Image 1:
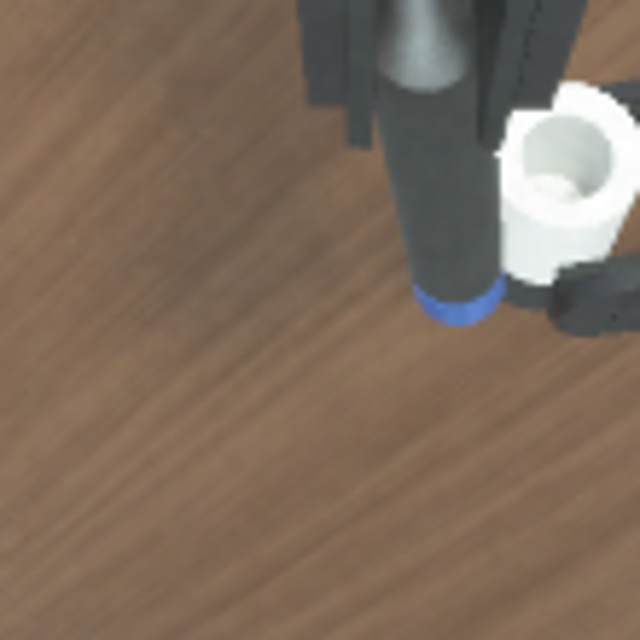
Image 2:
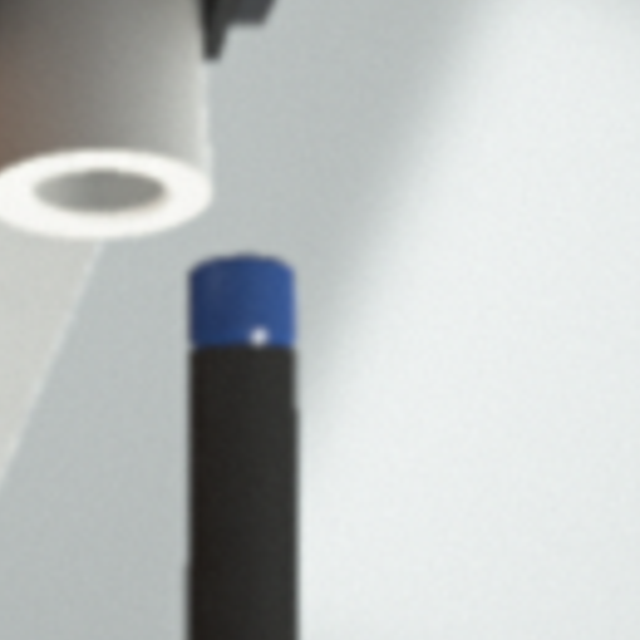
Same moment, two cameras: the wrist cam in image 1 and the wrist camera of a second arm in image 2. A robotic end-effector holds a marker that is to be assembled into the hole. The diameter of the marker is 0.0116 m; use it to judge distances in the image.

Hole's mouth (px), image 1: (567, 153)
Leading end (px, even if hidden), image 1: (458, 284)
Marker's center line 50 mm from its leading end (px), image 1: (436, 118)
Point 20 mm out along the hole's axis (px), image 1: (589, 88)
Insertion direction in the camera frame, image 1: [0.01, 0.35, 0.93]
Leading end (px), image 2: (241, 264)
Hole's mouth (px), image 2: (97, 197)
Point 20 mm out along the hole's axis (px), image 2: (101, 410)
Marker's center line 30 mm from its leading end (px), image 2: (242, 551)
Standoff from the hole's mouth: 0.7 mm
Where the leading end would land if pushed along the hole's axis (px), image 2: (240, 258)
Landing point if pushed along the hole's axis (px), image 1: (458, 285)
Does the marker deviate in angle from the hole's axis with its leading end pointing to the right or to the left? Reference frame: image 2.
Right
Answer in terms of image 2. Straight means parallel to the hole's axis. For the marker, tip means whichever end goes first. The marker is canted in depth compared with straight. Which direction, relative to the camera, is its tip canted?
Toward the camera
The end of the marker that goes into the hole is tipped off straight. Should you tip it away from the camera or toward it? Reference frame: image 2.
away
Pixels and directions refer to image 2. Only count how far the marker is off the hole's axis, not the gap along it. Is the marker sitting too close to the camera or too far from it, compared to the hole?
Too far
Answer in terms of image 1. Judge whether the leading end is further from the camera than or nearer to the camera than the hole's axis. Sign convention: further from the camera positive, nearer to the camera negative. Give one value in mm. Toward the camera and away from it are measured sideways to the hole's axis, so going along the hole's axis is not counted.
-21.9
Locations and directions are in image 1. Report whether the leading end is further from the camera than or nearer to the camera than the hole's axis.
Nearer
